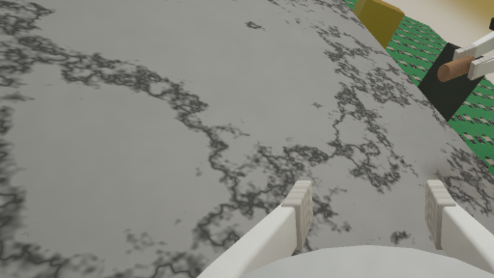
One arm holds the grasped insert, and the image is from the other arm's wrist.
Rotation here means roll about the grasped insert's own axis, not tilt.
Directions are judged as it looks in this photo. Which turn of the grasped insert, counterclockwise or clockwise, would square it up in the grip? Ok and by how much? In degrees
28° counterclockwise
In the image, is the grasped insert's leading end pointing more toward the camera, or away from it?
toward
